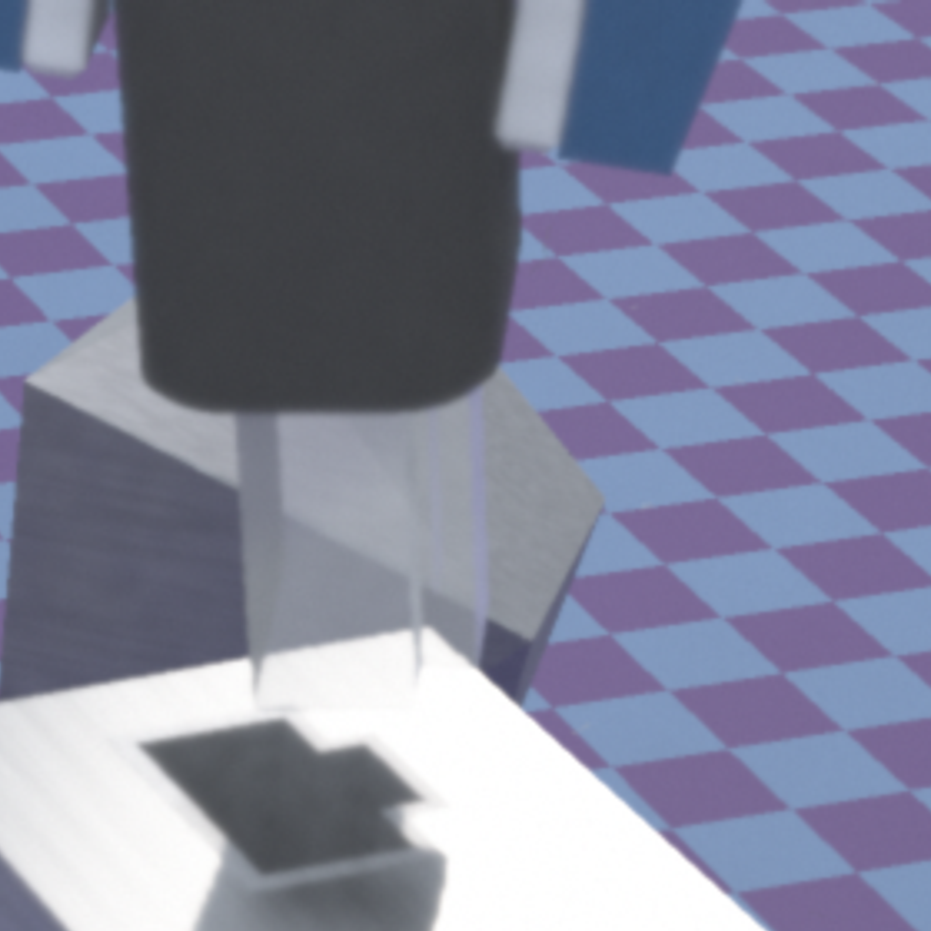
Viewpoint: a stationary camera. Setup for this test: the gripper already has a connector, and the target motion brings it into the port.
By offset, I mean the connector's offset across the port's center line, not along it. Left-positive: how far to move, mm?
3 mm
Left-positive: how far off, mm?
-3 mm
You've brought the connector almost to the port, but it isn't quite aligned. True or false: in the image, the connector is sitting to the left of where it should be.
False
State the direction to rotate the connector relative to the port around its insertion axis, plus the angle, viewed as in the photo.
counterclockwise, 33°
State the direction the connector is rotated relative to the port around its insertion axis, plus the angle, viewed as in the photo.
clockwise, 33°
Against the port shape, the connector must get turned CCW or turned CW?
CCW
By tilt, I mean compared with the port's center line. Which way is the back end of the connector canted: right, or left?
It's canted left.
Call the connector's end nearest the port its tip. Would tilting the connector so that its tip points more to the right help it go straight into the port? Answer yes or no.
no
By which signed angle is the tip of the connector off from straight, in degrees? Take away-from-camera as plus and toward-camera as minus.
+5°
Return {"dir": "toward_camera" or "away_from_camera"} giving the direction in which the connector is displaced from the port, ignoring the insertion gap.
{"dir": "away_from_camera"}
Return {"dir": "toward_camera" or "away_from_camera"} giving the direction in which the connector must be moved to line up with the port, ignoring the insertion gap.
{"dir": "toward_camera"}
